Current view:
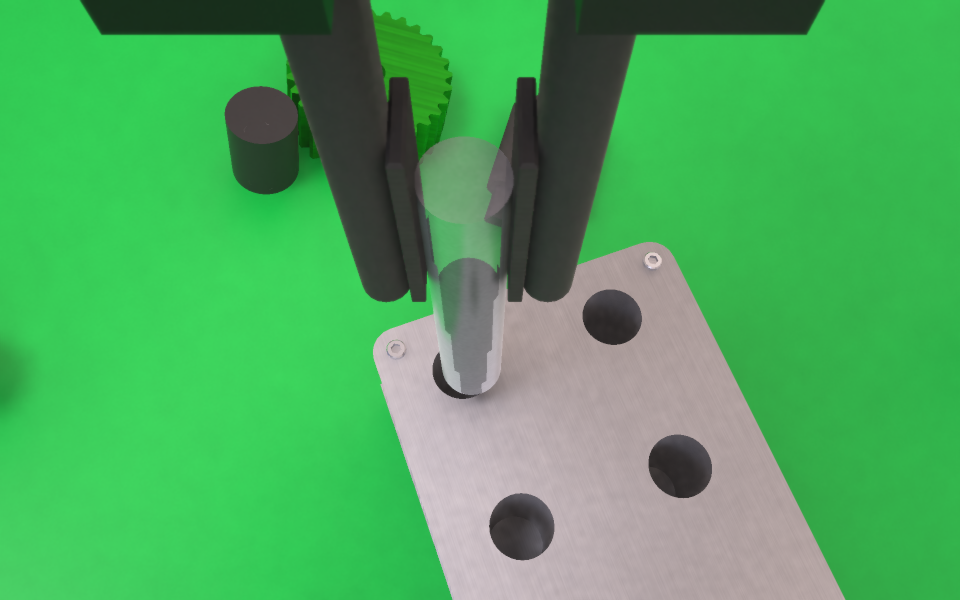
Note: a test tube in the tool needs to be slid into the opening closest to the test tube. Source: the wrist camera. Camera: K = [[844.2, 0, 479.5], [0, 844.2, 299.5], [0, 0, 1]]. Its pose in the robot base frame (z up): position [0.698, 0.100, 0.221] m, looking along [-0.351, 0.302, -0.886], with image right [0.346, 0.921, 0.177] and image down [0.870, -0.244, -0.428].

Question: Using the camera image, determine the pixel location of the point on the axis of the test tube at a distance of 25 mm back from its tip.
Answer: [470, 329]
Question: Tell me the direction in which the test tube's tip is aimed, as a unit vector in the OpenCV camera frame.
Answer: [0.00, 0.37, 0.93]
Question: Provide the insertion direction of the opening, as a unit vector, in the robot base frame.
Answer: [0.00, 0.19, -0.98]
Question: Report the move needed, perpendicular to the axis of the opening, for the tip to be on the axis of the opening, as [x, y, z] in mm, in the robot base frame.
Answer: [-2.2, -1.3, -0.3]
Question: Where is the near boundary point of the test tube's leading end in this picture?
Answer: [472, 393]
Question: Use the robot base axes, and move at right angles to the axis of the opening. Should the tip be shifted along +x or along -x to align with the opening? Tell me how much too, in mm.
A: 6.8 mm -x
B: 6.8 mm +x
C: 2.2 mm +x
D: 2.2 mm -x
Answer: D
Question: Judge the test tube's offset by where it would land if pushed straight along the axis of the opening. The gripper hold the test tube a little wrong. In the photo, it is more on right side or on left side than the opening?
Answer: Right side
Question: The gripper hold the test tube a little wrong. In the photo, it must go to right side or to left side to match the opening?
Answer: Left side
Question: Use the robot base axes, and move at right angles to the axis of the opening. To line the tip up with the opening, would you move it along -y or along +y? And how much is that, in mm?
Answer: -y, 1.3 mm
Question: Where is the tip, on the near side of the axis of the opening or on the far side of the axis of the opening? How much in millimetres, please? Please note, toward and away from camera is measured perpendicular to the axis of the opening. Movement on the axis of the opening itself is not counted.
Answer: Near side, 1.7 mm
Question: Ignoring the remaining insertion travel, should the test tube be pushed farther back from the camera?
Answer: Yes.
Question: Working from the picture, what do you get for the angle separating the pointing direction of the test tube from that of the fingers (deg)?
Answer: 0°
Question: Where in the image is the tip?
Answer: [471, 367]
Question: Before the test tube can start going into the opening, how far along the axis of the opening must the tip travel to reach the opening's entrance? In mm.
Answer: 6.5 mm
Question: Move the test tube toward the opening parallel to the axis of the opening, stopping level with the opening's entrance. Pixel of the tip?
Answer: [471, 376]
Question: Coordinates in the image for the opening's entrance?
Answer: [462, 369]
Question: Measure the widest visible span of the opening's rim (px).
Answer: 61 px
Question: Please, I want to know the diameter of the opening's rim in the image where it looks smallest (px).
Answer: 58 px
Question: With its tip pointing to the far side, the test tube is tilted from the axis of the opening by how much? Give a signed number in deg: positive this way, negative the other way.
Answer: 0
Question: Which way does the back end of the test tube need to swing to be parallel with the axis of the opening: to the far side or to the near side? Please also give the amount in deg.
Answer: 0°
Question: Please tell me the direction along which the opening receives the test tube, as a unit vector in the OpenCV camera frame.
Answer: [0.00, 0.37, 0.93]
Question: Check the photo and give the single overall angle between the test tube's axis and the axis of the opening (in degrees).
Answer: 0°
